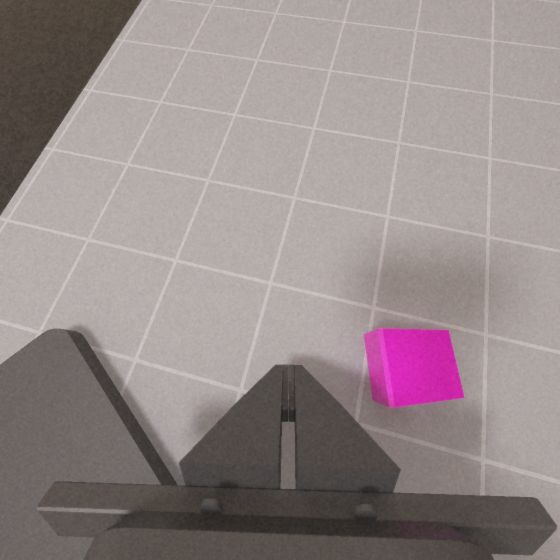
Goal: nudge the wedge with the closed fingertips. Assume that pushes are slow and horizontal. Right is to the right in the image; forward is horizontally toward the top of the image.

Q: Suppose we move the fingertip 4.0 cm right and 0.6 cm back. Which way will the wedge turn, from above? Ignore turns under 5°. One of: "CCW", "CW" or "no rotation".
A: CCW
